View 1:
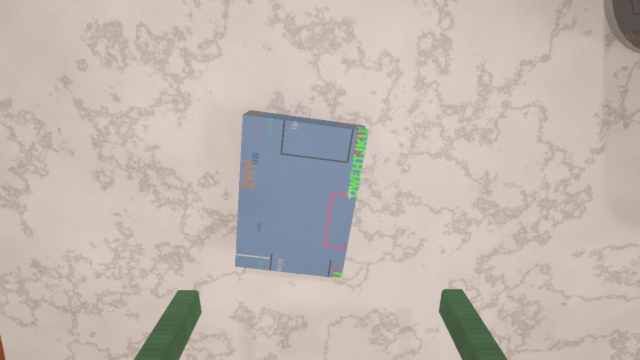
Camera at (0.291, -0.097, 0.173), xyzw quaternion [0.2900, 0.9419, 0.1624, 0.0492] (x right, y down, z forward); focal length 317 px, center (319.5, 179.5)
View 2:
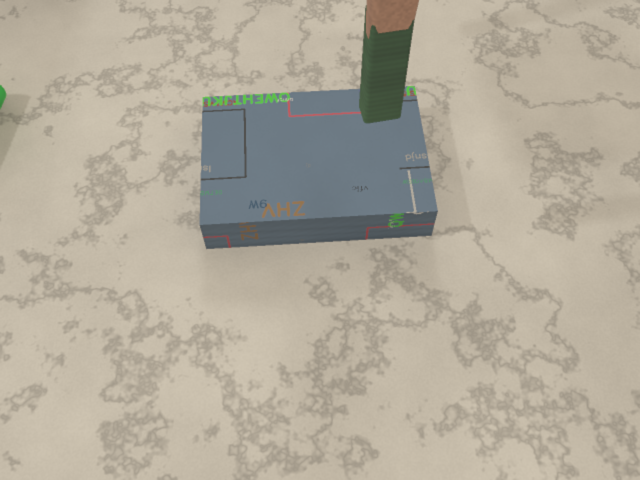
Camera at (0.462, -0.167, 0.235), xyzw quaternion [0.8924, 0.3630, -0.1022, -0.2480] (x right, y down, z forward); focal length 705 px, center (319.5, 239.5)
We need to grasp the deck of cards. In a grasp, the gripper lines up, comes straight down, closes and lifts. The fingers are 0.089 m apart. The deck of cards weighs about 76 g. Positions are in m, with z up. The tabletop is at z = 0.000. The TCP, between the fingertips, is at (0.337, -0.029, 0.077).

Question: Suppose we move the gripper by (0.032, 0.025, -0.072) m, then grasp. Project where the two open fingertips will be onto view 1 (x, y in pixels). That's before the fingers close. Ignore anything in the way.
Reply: (229, 272) and (371, 271)

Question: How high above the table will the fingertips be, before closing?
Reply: 0.005 m

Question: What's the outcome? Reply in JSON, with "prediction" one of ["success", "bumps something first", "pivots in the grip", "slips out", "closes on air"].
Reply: {"prediction": "slips out"}

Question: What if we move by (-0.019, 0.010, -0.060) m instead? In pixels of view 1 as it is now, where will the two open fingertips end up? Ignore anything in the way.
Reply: (277, 221) and (440, 221)

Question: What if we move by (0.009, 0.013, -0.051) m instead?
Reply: (238, 259) and (402, 258)

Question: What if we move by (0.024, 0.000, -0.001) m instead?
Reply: (153, 329) and (382, 328)
